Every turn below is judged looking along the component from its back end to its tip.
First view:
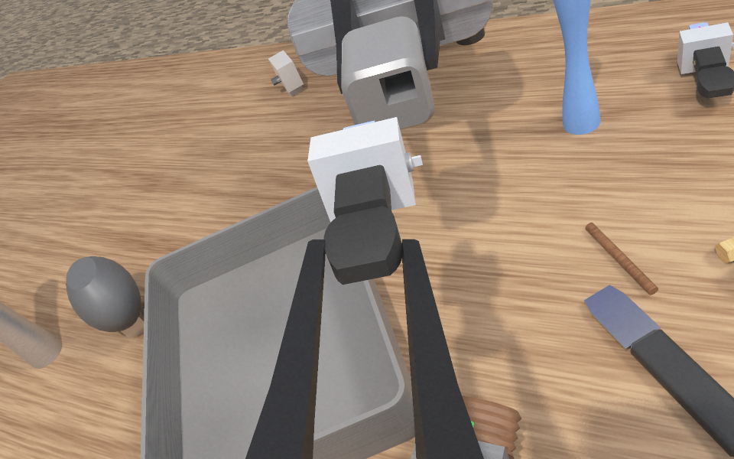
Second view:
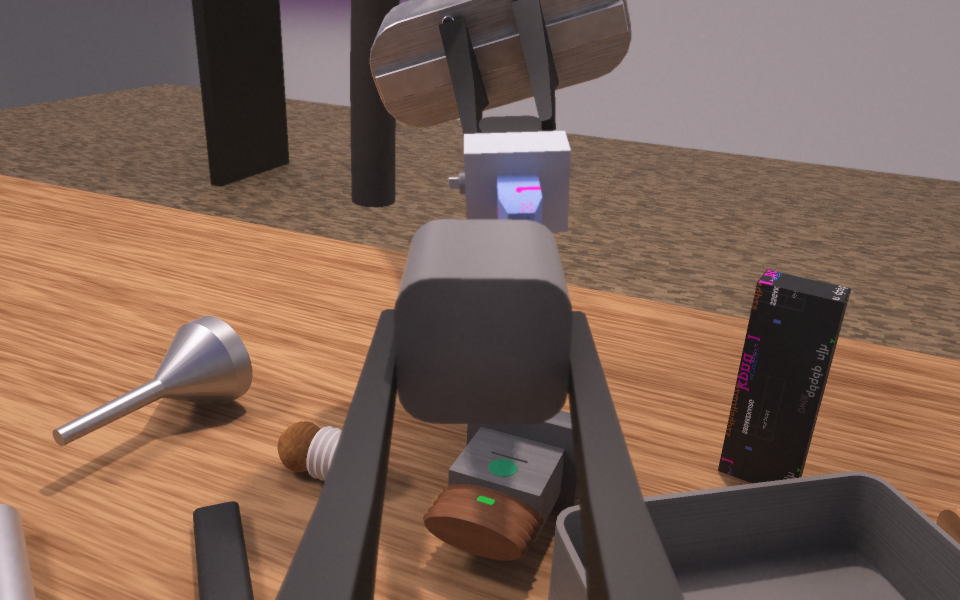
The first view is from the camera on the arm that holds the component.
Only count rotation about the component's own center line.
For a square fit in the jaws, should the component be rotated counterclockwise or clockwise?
Clockwise
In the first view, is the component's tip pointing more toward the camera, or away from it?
Away
